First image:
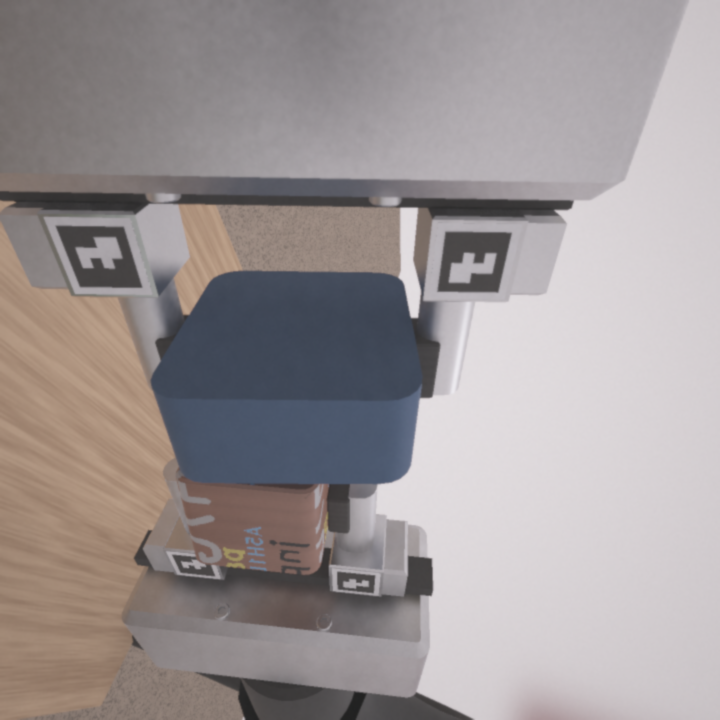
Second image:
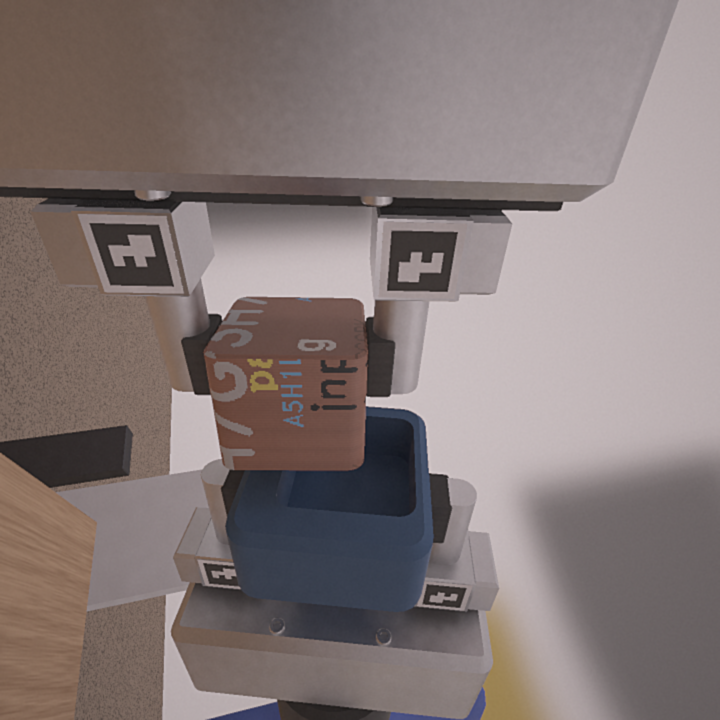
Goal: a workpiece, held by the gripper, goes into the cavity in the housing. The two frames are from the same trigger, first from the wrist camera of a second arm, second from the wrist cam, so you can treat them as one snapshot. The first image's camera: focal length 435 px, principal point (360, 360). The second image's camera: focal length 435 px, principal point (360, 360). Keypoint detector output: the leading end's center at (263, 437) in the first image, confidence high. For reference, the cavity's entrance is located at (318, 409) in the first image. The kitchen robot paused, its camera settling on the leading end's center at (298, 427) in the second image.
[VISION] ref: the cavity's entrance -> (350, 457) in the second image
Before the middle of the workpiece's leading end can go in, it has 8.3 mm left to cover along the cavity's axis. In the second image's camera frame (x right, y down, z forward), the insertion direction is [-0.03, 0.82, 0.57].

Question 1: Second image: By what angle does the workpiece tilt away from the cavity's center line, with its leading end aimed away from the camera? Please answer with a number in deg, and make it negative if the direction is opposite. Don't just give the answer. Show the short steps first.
If it were straight, the workpiece would be seen about 47° from end-on
It's seen about 53° from end-on
Its rear end leans 53 - 47 = 6° farther from the camera, so its leading end points closer to the camera
Answer: -6
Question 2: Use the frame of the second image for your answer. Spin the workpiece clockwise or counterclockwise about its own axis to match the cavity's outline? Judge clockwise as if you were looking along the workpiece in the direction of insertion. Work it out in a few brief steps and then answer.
Across its leading end, its midline runs from (237, 427) to (359, 427)
Matched to the cavity, that would run from (239, 423) to (359, 431)
So it's rolled about 6° counterclockwise
Answer: clockwise
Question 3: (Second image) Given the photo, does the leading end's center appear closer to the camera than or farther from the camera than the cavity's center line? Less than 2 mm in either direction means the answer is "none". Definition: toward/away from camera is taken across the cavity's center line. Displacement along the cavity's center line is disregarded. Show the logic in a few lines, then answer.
Leading end at (298, 427), cavity at (350, 457)
Gap along the axis ≈ 8.3 mm
Pushed straight in, it lands at (300, 448)
Its miss has a component of 10.6 px farther from the camera
Scale that way ≈ 2.62 px/mm
Offset = 10.6 / 2.62 = 4.0 mm
Answer: farther
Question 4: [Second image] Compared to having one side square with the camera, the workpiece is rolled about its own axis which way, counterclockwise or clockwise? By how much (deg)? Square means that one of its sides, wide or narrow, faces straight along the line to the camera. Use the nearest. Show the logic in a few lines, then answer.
Across its leading end, its midline runs from (237, 427) to (359, 427)
Square to the camera, that would run from (236, 432) to (358, 423)
So it's rolled about 7° clockwise
Answer: clockwise, 7 deg
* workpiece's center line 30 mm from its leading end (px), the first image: (271, 514)
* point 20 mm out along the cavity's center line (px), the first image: (320, 461)
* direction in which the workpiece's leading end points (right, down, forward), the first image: [0.03, -0.86, -0.51]
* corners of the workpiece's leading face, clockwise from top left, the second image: (249, 393), (358, 394), (361, 470), (222, 470)
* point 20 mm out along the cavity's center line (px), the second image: (352, 403)
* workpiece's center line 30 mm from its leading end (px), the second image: (293, 328)
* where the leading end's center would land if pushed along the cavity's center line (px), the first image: (259, 414)
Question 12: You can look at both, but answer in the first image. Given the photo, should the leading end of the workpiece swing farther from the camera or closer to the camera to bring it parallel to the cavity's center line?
closer
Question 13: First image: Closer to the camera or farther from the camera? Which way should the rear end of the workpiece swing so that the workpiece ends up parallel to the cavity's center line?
farther
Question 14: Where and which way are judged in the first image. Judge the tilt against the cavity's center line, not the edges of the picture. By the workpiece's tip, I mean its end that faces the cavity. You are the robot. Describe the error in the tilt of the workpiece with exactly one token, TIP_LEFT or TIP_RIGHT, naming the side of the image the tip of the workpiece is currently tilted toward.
TIP_RIGHT
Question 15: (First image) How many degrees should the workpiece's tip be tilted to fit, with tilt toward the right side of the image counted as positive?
-2°
